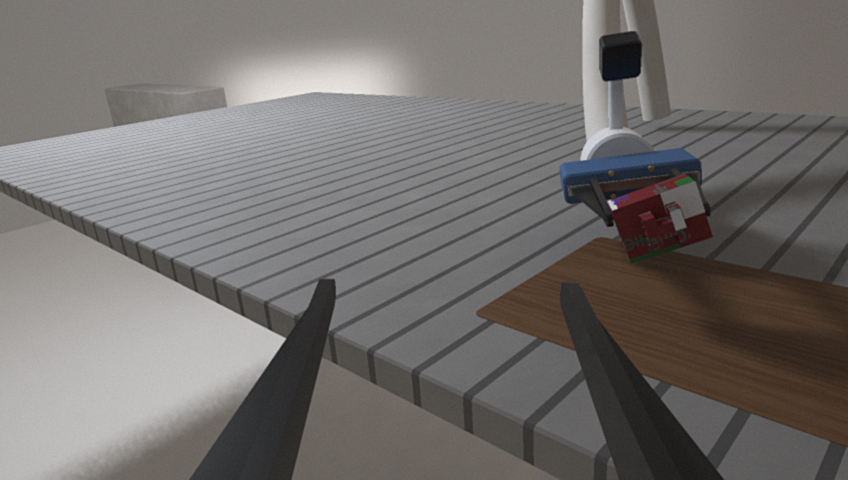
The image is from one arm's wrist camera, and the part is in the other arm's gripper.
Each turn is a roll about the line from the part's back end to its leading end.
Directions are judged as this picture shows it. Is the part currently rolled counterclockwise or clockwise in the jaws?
Counterclockwise
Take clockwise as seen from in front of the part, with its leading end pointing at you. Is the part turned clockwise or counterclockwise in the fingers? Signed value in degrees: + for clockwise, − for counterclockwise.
-14.3
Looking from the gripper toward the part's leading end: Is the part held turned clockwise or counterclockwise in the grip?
Clockwise
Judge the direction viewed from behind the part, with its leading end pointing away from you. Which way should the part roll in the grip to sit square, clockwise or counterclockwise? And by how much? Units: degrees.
14.3° counterclockwise
